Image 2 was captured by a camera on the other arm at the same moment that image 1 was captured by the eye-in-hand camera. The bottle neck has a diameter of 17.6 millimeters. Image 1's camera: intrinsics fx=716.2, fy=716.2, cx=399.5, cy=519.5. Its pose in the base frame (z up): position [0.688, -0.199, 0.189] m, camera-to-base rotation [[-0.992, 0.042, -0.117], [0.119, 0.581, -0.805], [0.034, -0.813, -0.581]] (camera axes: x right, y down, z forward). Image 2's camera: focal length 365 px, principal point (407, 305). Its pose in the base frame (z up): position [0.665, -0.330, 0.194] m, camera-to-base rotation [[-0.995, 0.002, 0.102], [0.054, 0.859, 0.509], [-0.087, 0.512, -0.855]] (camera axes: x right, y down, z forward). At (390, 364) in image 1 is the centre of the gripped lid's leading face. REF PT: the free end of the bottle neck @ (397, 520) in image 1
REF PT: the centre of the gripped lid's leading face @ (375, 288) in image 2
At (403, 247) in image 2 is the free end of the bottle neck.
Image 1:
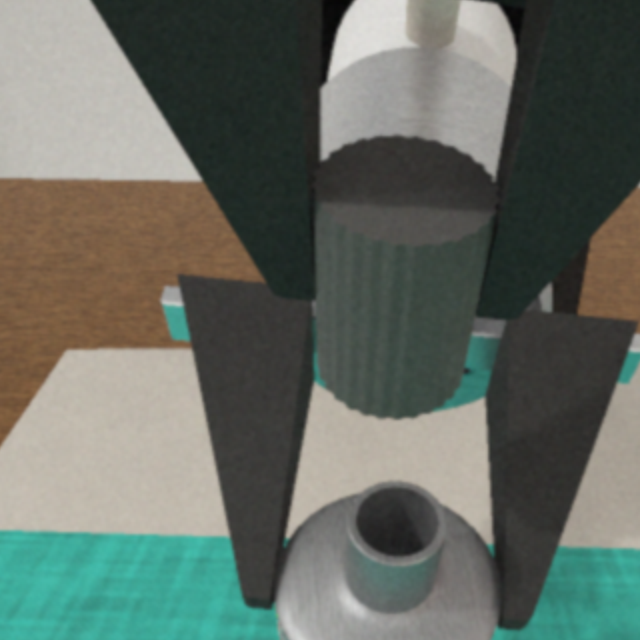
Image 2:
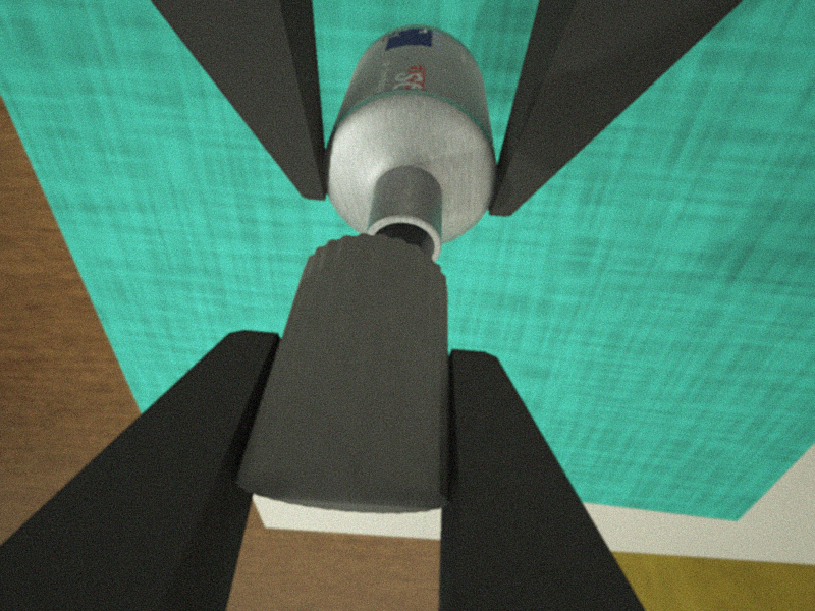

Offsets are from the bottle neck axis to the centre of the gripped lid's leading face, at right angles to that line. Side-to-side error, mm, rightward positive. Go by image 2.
-4.1 mm

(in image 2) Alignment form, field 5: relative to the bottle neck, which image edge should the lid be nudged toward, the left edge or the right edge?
Right edge

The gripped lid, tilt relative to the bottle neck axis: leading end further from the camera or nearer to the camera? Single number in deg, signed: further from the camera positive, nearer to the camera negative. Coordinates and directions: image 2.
0

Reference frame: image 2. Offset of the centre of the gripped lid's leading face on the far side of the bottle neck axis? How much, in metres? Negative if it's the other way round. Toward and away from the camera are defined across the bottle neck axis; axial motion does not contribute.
-0.0132

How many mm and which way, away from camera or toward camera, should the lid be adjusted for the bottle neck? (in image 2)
13.2 mm away from the camera.

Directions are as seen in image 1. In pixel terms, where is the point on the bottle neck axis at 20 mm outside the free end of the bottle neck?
(407, 448)

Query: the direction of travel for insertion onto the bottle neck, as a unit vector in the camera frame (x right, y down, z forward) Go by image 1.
[-0.08, 0.54, 0.84]

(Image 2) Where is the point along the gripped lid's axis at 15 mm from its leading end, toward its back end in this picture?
(363, 373)

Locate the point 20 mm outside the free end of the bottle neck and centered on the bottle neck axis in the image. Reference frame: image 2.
(396, 319)

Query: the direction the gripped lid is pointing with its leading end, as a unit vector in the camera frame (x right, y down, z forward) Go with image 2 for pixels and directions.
[0.06, -0.79, 0.61]

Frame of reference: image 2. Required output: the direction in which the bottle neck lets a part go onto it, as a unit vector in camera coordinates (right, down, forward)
[0.06, -0.79, 0.61]

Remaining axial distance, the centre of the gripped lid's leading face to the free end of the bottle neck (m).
0.0237 m

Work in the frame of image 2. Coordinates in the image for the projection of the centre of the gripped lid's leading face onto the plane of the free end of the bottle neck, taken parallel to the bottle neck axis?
(389, 196)

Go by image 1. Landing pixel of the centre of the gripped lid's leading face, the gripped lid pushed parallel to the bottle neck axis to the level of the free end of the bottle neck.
(382, 458)
